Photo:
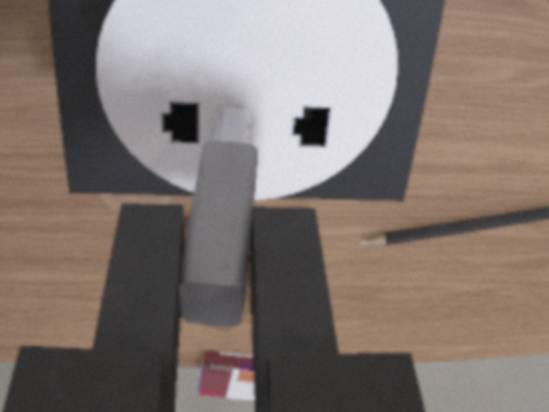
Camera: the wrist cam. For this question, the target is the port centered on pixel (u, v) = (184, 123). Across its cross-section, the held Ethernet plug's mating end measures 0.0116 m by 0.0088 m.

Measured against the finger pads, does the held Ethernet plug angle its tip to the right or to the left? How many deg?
5.3° right
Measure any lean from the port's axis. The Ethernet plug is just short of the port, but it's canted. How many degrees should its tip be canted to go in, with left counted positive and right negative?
+4.9°
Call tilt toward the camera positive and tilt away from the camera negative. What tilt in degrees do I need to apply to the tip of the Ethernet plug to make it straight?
-13.1°
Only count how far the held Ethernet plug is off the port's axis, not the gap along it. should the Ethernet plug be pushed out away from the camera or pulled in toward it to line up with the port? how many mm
pushed out away from the camera, 1.4 mm
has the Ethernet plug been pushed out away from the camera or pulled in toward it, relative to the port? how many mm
pulled in toward the camera, 1.4 mm
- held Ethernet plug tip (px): (236, 124)
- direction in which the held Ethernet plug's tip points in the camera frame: [0.07, -0.76, 0.64]
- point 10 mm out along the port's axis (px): (182, 142)
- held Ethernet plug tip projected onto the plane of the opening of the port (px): (236, 121)
